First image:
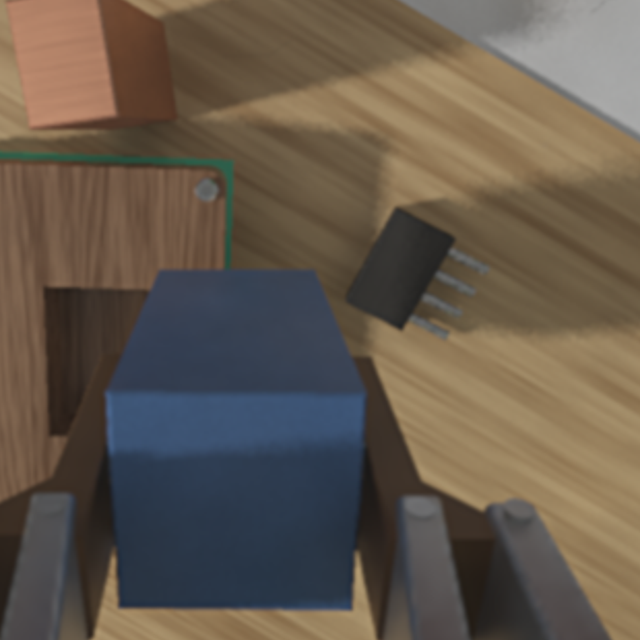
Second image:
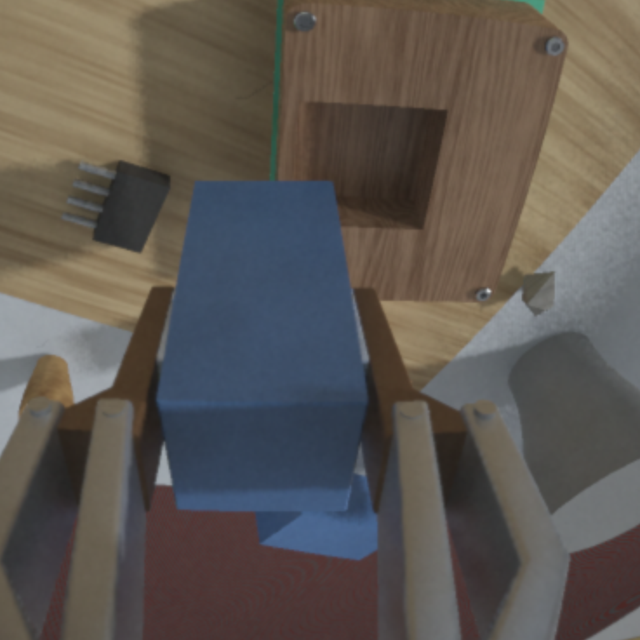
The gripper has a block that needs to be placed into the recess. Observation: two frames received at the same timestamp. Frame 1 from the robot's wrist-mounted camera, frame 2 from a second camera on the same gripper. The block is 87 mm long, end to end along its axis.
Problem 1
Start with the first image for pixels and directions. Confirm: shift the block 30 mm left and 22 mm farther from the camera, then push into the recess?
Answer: Not yet. Tilt the block's rear end 3° closer to the camera, pivoting on its tip. Then make that move, and guide it straight in.
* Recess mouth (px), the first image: [124, 365]
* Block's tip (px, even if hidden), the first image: [236, 342]
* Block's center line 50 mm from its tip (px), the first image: [236, 417]
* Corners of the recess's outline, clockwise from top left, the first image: [43, 286], [205, 291], [201, 441], [48, 436]
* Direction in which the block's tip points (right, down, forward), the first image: [0.01, -0.31, 0.95]
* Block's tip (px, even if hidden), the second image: [263, 236]
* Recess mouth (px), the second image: [366, 169]
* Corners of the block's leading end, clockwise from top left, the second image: [197, 181], [330, 181], [322, 285], [203, 285]
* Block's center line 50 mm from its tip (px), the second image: [262, 346]
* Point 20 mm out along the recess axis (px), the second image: [374, 203]
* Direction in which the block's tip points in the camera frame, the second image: [0.01, -0.61, 0.79]
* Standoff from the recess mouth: 20 mm
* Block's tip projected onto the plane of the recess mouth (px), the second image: [263, 201]
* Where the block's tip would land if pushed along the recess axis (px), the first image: [236, 324]
